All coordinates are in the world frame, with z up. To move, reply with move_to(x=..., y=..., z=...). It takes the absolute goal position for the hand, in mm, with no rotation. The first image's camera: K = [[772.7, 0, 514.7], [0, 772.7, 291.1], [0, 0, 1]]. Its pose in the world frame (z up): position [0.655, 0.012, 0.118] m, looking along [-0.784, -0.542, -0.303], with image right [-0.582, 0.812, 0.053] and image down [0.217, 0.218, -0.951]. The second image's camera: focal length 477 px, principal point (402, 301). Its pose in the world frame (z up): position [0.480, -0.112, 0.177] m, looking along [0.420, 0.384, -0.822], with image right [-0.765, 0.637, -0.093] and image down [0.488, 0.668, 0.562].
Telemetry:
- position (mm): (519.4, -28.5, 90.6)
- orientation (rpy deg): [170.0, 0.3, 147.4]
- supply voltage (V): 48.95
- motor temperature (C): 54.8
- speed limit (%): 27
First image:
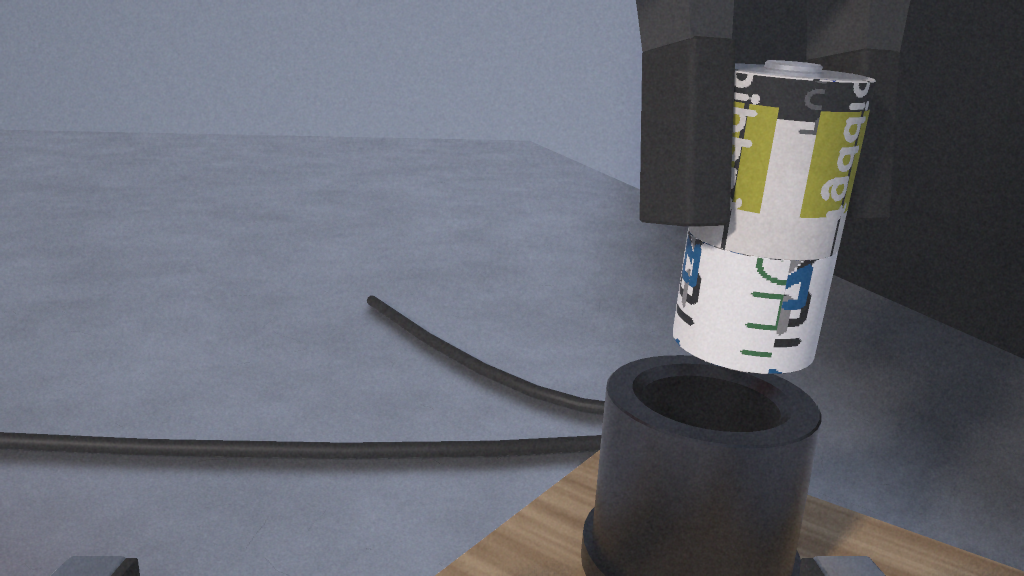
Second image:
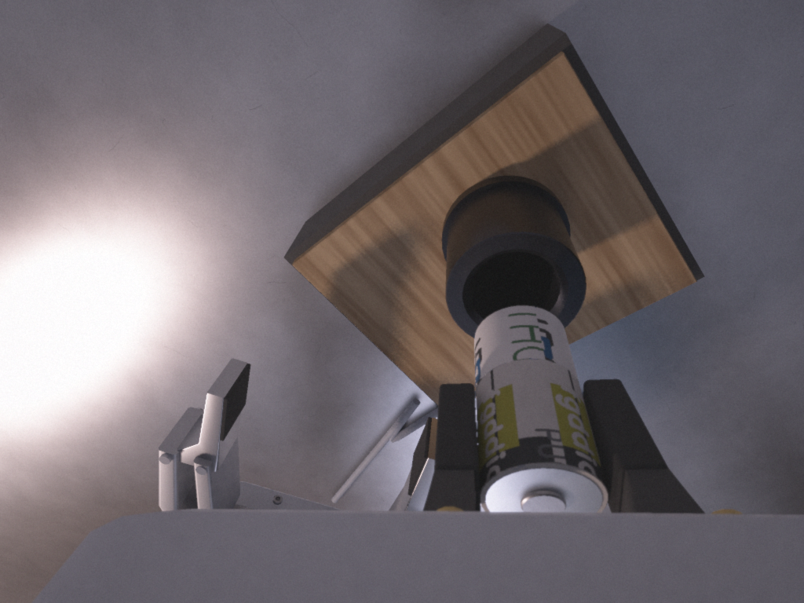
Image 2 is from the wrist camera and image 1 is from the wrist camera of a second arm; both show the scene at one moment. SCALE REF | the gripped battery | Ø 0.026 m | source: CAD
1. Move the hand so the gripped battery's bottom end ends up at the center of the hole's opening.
move_to(x=515.8, y=-34.2, z=77.0)
